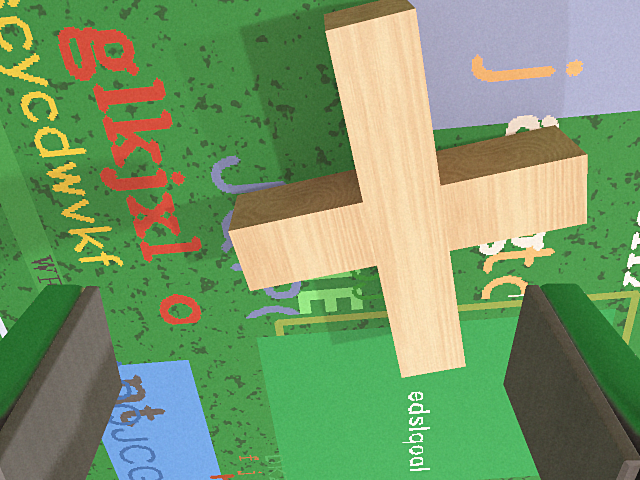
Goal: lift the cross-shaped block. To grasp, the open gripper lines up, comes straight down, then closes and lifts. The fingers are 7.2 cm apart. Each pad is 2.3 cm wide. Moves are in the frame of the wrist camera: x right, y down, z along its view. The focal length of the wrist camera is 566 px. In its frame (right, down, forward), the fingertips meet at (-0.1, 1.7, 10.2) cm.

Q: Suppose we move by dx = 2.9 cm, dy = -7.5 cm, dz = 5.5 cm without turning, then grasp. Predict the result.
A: It's held firmly, and lifts cleanly.
